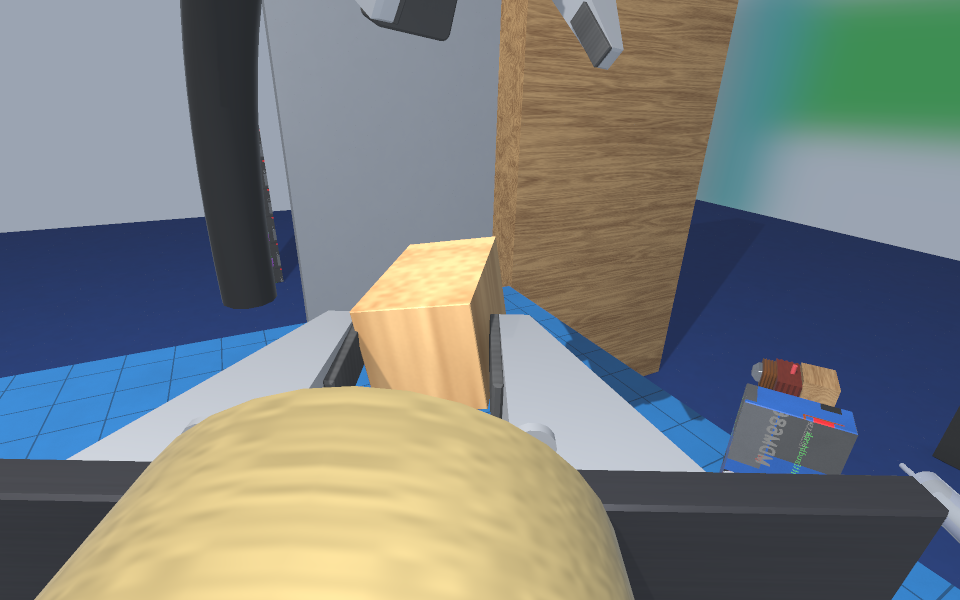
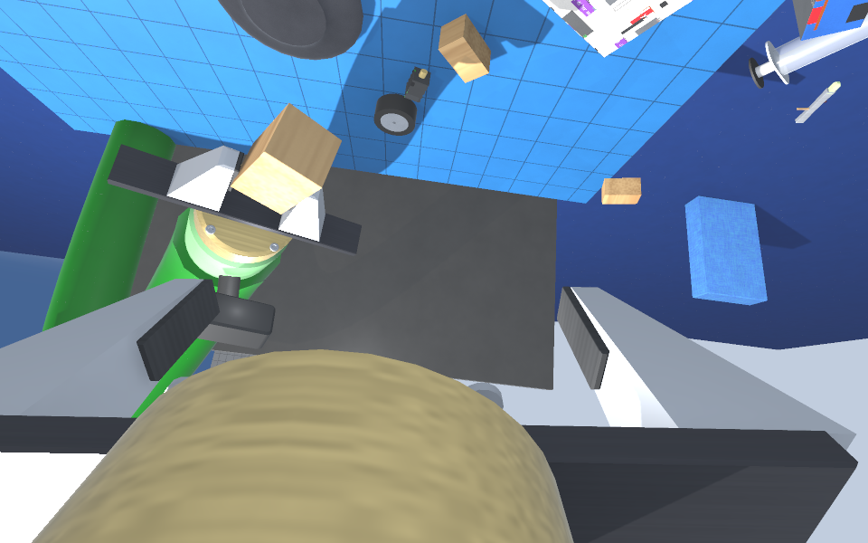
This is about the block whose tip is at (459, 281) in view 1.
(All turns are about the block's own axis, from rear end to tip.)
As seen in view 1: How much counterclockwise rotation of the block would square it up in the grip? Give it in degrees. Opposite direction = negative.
-9.5
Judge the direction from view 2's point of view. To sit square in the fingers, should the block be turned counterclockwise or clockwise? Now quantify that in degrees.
counterclockwise, 9.5°
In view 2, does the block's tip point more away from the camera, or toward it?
toward
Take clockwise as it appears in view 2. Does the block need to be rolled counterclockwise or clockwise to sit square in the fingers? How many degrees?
counterclockwise, 9.5°
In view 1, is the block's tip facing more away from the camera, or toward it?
away
